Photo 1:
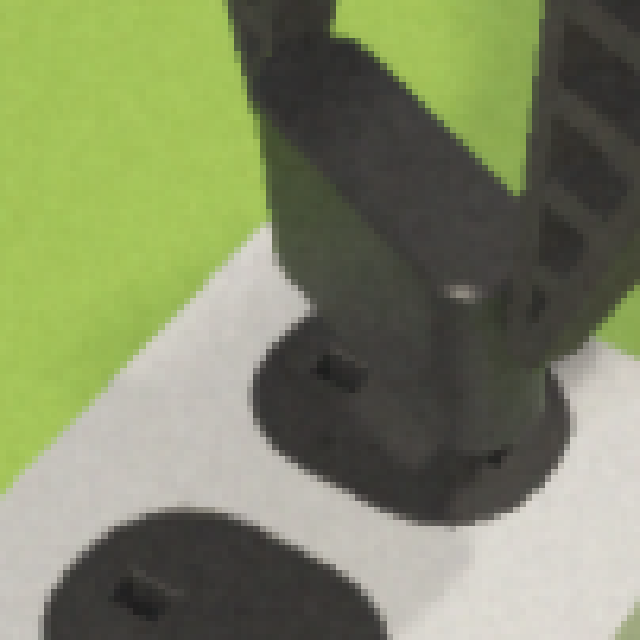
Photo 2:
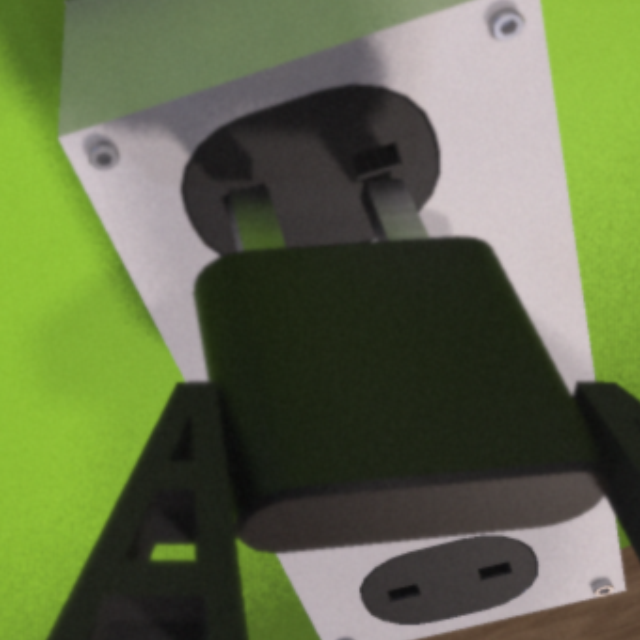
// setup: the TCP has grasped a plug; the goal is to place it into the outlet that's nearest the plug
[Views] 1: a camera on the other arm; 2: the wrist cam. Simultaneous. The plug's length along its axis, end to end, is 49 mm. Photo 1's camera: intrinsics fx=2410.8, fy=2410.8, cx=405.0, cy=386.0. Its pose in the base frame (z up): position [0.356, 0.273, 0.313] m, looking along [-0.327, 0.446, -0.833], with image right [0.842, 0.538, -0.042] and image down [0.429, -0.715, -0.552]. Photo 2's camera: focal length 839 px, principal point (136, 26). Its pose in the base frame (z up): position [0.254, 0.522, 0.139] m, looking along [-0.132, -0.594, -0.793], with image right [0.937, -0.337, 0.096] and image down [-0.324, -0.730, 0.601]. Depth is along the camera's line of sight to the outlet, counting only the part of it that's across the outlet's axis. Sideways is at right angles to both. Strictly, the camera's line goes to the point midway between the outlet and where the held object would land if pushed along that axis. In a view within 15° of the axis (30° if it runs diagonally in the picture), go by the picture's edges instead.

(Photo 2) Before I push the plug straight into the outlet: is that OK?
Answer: Not yet. Swing the plug's rear end 8 deg towards the camera, pivoting on its tip. Roll it 21 deg counterclockwise, as seen from its rear end. Then slide it straight in.

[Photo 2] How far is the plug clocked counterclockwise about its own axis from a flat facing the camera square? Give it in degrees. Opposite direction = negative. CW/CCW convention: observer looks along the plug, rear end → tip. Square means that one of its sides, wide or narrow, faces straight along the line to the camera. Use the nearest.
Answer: -21
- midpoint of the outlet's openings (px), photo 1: (411, 405)
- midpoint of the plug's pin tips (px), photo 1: (410, 397)
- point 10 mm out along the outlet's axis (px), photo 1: (414, 355)
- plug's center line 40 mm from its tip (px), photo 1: (398, 207)
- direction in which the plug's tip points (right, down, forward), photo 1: [0.04, 0.56, 0.83]
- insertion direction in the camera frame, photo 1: [-0.04, 0.65, 0.76]
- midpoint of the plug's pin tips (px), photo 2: (313, 190)
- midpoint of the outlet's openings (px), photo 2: (310, 181)
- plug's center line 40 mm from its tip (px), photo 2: (398, 433)
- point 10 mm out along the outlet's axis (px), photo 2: (325, 224)
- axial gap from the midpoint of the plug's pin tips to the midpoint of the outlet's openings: 1.9 mm
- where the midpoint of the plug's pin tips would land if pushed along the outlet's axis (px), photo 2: (311, 182)
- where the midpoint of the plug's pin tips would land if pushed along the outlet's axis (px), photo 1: (410, 406)
